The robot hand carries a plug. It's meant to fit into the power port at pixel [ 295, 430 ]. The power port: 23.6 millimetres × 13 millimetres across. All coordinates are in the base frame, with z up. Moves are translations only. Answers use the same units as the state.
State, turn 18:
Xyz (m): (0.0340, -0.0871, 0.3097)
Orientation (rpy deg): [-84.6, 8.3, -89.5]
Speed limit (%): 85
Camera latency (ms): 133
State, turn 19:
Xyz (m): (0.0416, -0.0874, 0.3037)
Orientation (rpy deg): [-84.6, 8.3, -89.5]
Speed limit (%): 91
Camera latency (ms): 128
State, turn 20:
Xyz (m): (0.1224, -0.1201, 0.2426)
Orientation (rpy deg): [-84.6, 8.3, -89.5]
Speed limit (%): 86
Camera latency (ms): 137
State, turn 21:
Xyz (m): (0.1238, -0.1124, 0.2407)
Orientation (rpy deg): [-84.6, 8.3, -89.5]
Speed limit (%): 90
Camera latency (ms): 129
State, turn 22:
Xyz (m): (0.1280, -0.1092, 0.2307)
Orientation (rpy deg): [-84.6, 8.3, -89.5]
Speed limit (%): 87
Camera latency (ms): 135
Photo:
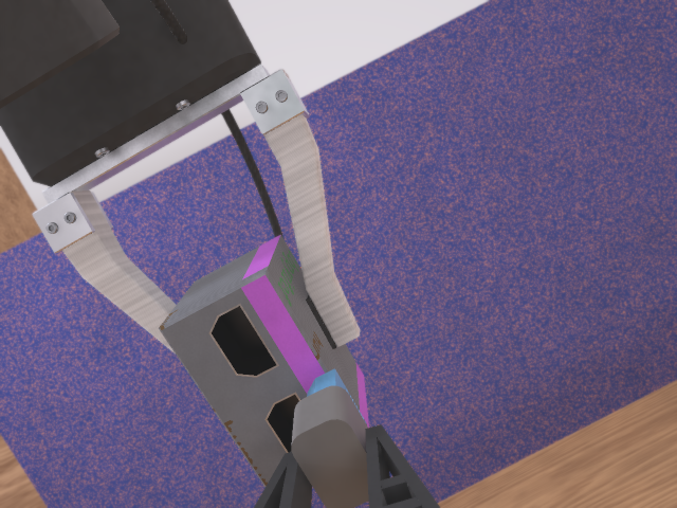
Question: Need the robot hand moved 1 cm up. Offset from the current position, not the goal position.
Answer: (0.0000, 0.0000, 0.0100)
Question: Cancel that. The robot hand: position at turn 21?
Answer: (0.1238, -0.1124, 0.2407)
